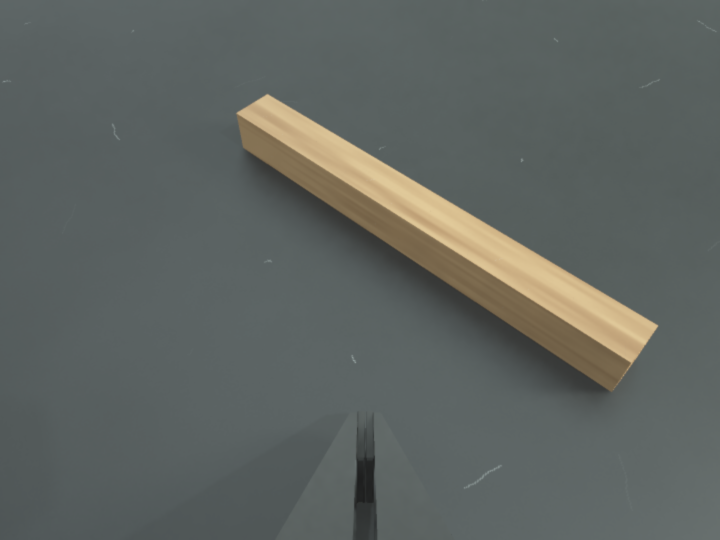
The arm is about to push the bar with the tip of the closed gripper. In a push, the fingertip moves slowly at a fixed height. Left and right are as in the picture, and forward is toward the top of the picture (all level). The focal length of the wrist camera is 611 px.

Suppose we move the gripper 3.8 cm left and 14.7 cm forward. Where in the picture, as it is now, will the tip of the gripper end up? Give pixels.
(278, 118)

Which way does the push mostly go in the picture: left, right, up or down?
up

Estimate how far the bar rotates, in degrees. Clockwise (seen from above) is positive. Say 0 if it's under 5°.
11
